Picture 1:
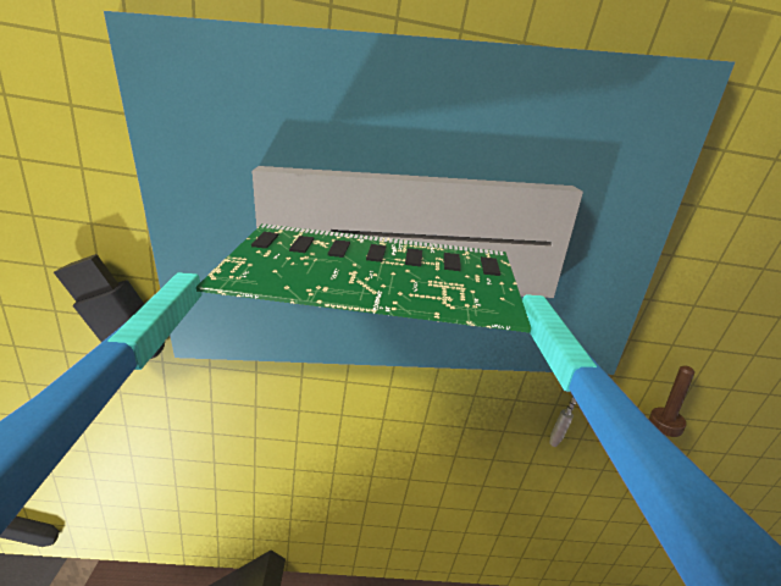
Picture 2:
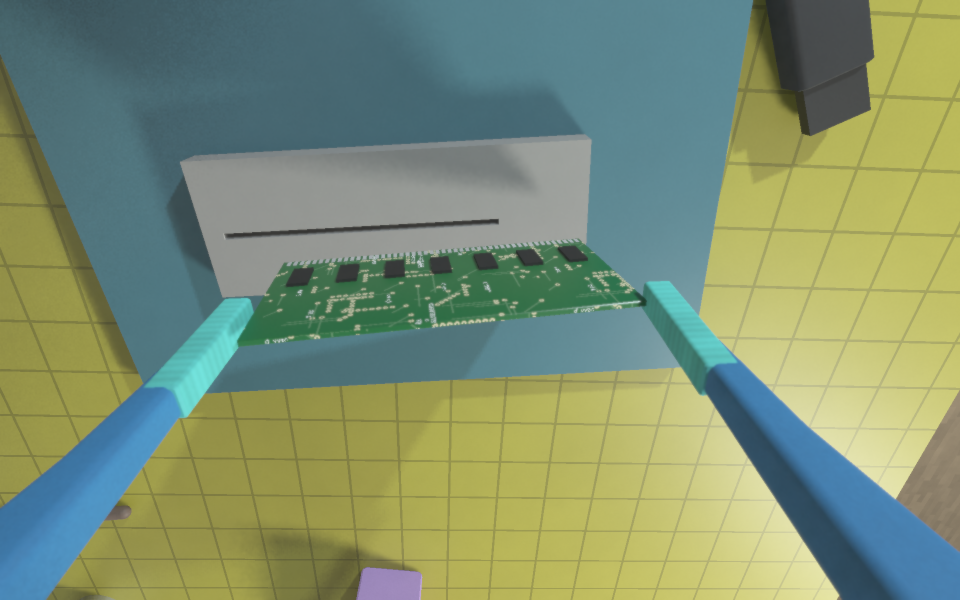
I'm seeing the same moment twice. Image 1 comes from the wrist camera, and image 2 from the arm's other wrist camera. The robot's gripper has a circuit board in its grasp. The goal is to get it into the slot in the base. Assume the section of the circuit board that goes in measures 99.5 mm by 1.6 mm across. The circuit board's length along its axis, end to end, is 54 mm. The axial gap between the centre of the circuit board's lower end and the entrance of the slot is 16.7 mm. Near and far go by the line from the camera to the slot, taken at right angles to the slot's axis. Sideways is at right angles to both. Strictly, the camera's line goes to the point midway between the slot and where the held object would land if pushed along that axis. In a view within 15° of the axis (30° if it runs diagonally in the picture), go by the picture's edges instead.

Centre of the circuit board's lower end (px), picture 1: (382, 239)
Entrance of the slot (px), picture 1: (443, 238)
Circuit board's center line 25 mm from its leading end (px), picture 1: (373, 266)
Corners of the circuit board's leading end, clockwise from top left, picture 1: (268, 224), (499, 250), (498, 254), (268, 227)
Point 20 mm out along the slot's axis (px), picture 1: (450, 254)
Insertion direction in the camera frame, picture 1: [-0.03, -0.46, 0.89]
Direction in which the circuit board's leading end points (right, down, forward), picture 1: [0.10, -0.49, 0.86]
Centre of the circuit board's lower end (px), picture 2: (436, 252)
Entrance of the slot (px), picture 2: (361, 229)
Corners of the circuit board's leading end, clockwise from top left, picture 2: (292, 261), (571, 238), (571, 243), (293, 266)
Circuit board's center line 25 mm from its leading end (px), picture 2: (442, 278)
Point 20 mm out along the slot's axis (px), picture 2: (350, 249)
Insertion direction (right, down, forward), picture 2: [-0.03, -0.46, 0.89]
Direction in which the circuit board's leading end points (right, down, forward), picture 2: [-0.15, -0.40, 0.90]
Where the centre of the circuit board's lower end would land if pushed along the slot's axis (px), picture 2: (438, 235)
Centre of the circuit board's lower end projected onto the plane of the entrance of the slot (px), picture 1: (381, 226)
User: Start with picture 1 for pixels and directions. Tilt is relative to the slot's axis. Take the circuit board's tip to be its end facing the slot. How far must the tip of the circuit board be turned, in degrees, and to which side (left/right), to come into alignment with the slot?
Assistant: 7.6 degrees, left
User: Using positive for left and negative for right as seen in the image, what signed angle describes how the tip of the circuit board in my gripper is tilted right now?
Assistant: -7.6°
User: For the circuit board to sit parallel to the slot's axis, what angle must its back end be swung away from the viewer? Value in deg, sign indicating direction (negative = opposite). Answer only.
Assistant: -0.7
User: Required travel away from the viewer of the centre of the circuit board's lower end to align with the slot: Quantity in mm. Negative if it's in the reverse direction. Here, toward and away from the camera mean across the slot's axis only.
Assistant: 12
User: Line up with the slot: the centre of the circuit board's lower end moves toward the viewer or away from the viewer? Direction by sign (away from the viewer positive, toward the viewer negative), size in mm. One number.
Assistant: 12
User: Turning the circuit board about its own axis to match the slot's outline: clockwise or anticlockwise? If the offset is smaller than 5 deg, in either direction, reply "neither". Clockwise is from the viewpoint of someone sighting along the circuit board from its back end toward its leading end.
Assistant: neither
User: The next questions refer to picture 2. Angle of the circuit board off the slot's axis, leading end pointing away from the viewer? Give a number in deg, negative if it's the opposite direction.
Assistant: 5.6
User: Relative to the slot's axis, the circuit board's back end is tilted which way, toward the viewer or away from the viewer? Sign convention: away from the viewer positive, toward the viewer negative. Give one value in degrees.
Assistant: -5.6
